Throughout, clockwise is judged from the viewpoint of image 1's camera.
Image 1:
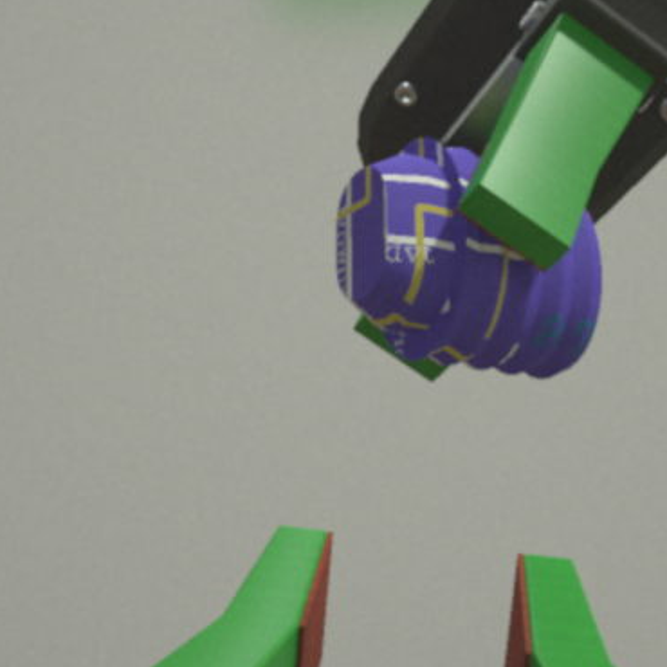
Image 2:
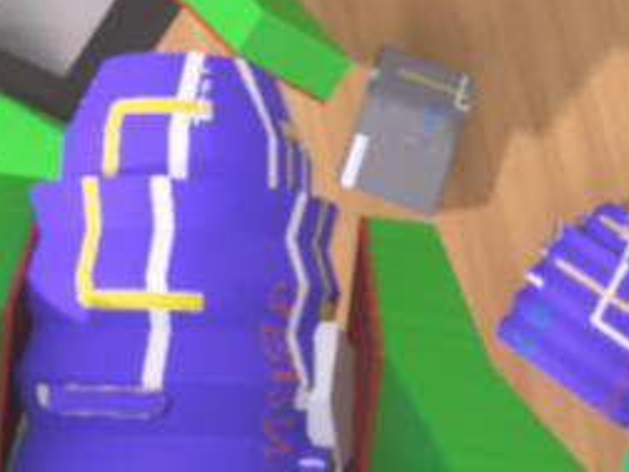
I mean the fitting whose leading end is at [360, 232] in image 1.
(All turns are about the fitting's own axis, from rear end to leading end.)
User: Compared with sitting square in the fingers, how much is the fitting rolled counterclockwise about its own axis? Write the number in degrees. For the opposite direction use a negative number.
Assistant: -17
